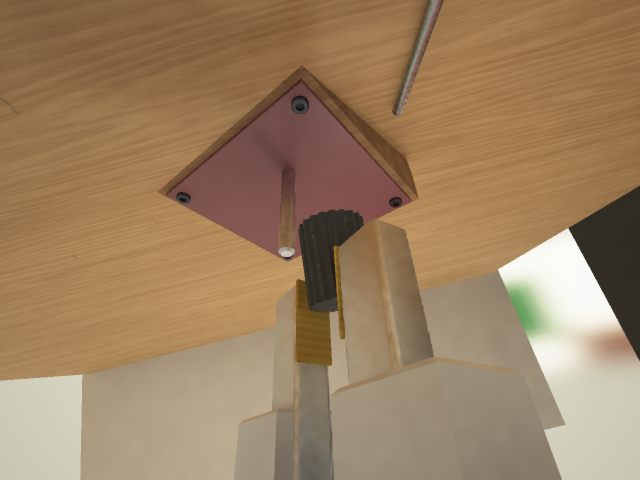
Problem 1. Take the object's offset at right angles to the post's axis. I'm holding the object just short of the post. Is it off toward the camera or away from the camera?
It's off toward the camera.
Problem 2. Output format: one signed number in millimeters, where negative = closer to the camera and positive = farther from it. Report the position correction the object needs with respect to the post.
22.2
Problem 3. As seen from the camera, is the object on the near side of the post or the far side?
near
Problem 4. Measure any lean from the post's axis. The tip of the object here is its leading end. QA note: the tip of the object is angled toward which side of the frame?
Left
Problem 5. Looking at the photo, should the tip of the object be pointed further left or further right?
It should be pointed further right.
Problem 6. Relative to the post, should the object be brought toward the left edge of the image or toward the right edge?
It should be brought toward the left edge.
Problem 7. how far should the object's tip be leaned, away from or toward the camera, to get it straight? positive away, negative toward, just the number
+11°
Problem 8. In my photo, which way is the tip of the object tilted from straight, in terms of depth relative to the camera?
Toward the camera
